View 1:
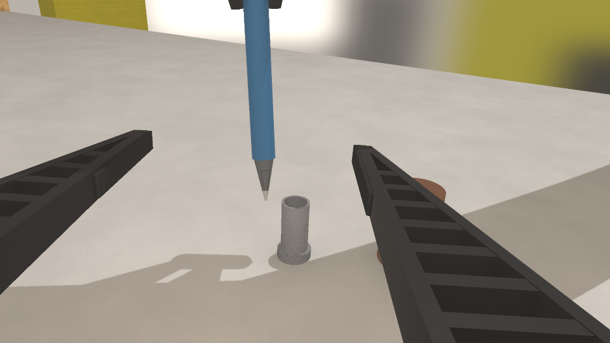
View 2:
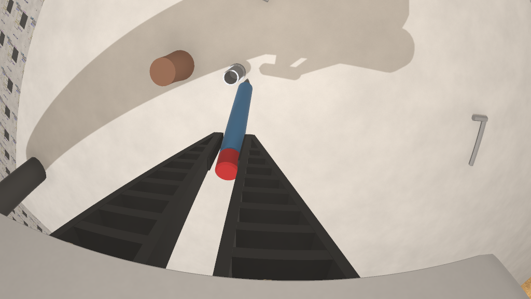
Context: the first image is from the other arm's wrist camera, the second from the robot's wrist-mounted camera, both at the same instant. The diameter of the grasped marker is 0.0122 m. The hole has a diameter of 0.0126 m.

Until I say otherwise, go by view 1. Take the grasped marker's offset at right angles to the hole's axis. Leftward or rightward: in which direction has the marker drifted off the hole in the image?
Leftward
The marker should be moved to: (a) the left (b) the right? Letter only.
b
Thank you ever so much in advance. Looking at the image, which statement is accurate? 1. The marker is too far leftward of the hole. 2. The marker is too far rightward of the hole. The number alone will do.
1
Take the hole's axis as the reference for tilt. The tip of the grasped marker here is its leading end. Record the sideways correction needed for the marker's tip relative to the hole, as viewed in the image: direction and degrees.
Left, 3°
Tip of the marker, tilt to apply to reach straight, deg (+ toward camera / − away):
-10°
